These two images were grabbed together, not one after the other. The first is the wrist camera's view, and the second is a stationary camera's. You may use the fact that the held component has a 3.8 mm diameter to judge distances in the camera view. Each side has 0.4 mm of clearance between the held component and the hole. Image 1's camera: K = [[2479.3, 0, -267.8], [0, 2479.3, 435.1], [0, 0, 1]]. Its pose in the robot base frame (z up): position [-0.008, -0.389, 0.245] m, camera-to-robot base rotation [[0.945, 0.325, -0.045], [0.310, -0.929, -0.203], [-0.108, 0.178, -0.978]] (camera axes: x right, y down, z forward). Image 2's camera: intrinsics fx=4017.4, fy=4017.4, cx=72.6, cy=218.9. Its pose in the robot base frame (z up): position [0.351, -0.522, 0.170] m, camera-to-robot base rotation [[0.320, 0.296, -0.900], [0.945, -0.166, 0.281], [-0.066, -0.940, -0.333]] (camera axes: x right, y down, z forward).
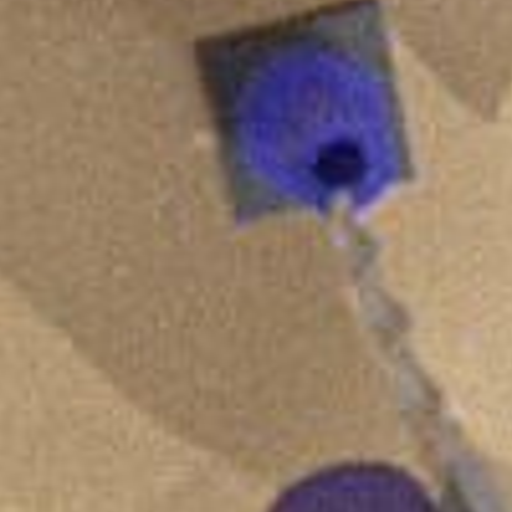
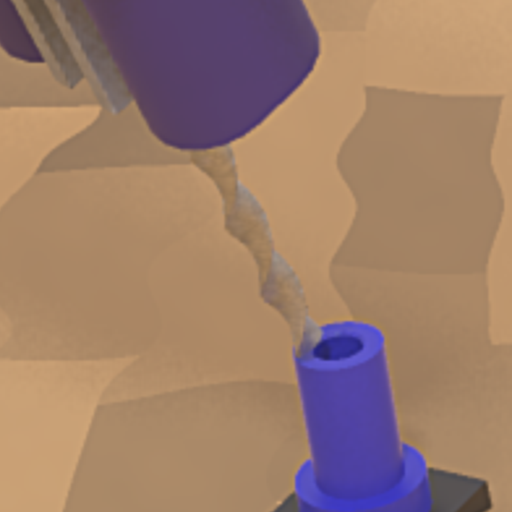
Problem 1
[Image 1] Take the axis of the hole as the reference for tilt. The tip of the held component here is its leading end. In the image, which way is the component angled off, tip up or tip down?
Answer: Tip up

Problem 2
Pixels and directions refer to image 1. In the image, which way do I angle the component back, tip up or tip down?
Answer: Tip down

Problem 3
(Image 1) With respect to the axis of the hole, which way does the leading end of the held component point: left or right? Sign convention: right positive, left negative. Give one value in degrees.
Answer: -7

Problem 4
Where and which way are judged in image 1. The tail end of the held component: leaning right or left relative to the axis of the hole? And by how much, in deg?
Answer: right, 7°

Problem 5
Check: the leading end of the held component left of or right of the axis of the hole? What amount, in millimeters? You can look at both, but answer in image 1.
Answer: left, 0.2 mm

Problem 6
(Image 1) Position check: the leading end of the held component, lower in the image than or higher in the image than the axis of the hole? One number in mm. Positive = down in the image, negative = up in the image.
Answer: 3.2

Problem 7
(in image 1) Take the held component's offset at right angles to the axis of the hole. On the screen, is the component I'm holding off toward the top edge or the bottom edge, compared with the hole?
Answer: bottom
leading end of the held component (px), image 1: (339, 208)
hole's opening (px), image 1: (341, 166)
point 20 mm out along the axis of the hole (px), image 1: (386, 231)
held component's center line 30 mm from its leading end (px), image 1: (438, 438)
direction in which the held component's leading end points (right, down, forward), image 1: [-0.06, -0.64, 0.76]
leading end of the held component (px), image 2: (308, 343)
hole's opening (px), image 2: (337, 345)
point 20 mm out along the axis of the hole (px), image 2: (305, 158)
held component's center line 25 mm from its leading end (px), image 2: (217, 167)
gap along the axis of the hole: 1.8 mm
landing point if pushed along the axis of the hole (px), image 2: (311, 359)
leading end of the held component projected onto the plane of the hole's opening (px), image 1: (336, 202)

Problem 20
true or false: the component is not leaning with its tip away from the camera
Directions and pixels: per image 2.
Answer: false
